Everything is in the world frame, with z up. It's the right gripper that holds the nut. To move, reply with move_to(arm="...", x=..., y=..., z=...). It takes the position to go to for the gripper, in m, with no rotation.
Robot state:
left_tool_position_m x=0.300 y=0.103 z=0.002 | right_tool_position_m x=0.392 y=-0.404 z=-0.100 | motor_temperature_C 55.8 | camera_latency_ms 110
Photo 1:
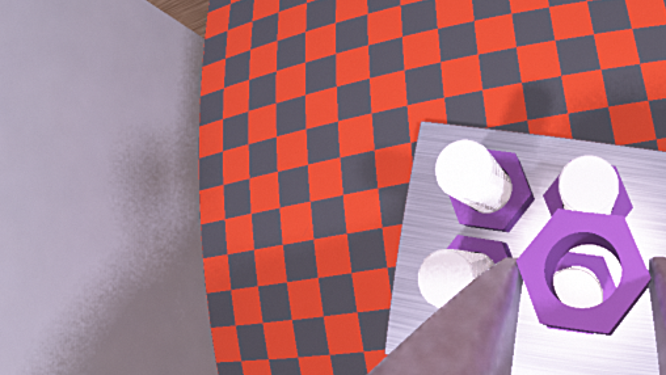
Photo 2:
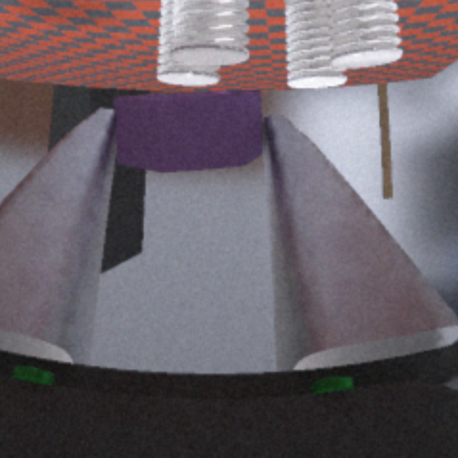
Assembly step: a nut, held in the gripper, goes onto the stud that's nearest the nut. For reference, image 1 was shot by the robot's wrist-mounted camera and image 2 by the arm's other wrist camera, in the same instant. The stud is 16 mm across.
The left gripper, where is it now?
x=0.300 y=0.103 z=0.002
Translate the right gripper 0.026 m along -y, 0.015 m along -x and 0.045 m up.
move_to(arm="right", x=0.377, y=-0.430, z=-0.055)
